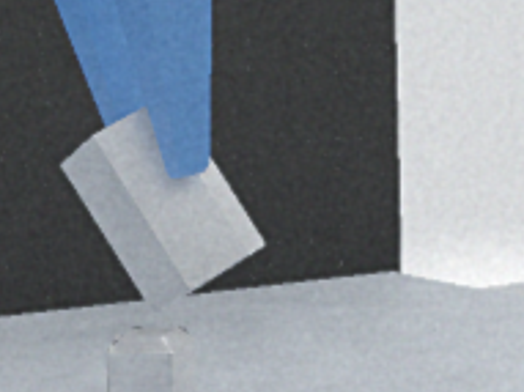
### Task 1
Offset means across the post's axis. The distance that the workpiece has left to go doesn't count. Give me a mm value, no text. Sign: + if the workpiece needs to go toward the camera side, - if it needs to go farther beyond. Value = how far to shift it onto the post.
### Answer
10.0
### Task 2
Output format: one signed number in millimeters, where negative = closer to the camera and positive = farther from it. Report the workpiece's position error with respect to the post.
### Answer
10.0
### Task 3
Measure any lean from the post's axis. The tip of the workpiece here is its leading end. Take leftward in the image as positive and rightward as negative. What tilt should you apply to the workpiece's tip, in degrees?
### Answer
30°
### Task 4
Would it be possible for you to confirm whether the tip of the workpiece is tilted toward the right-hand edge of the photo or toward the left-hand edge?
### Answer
It is tilted toward the right-hand edge.
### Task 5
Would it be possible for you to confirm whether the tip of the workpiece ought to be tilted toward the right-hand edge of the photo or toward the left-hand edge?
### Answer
It ought to be tilted toward the left-hand edge.
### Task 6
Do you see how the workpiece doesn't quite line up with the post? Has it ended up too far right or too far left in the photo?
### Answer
It's ended up too far right.
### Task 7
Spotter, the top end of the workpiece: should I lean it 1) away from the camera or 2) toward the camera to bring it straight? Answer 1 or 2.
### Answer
2
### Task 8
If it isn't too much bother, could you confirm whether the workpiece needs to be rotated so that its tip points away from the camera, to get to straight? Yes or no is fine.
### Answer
Yes
